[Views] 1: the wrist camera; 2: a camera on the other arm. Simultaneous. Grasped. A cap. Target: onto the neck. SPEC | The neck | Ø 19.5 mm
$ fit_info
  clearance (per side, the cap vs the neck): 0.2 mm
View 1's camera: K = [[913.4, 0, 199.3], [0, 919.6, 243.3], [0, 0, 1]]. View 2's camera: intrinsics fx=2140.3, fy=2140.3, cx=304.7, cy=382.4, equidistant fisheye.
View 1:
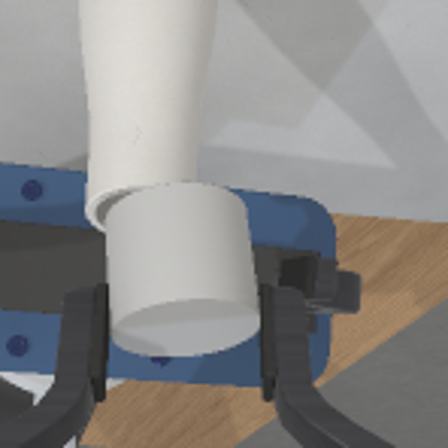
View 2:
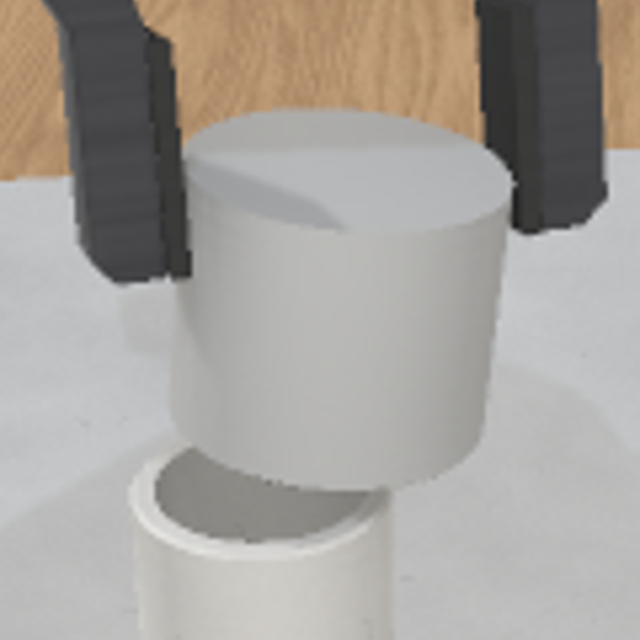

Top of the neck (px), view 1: (141, 215)
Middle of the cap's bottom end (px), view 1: (175, 218)
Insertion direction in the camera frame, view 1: [0.00, -0.89, 0.46]
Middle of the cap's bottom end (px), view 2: (325, 413)
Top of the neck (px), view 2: (261, 485)
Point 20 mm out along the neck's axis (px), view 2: (251, 238)
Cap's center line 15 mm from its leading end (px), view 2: (342, 231)
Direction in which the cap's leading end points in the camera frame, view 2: [-0.07, 0.89, 0.46]
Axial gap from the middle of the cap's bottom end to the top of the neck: 3 mm
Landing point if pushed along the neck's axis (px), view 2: (326, 446)
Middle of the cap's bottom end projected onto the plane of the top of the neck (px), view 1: (176, 203)

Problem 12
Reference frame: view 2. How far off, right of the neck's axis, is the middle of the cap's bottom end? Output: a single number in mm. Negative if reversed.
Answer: 5

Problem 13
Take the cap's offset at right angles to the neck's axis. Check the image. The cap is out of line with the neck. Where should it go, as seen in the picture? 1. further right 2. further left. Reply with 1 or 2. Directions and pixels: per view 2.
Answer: 2

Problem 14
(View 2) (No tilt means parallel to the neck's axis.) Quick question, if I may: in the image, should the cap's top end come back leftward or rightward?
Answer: It should come back 6° leftward.

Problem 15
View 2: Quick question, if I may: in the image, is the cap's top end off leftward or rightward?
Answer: It is off 6° rightward.

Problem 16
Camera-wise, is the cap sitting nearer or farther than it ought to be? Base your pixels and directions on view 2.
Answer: farther

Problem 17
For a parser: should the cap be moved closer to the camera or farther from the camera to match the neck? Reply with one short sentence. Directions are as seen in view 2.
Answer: It should be moved closer to the camera.

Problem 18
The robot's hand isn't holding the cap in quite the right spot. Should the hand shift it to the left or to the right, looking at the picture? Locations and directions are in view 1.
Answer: It should shift it to the left.

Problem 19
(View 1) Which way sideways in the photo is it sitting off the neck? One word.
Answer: right
